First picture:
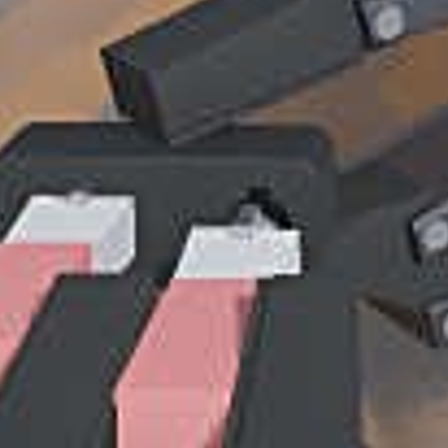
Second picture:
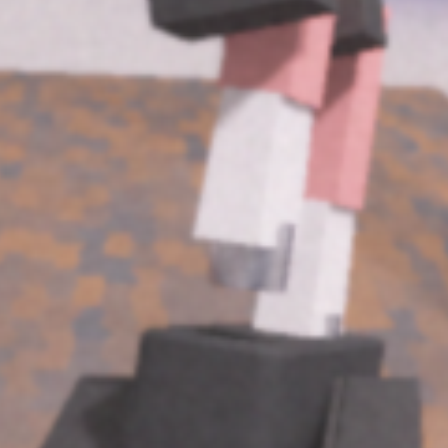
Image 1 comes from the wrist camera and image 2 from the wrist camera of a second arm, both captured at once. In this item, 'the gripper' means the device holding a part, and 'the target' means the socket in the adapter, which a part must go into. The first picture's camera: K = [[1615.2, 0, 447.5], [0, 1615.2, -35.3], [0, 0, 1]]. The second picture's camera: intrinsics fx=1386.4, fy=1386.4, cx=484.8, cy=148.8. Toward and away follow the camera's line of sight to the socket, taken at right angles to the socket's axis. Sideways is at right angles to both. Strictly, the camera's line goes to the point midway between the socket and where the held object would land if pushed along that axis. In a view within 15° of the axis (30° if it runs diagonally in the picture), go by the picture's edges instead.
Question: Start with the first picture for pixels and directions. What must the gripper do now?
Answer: It's lined up and straight, so push it straight in.
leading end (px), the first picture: [252, 243]
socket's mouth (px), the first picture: [259, 227]
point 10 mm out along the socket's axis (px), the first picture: [247, 256]
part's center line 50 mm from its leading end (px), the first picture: [174, 432]
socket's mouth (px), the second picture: [233, 335]
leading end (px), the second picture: [240, 287]
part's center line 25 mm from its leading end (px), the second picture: [272, 76]
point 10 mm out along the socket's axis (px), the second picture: [246, 250]
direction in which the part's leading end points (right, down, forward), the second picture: [-0.14, 0.99, -0.08]
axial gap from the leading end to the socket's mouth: 6 mm
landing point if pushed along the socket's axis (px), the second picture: [233, 335]
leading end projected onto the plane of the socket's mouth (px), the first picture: [259, 227]
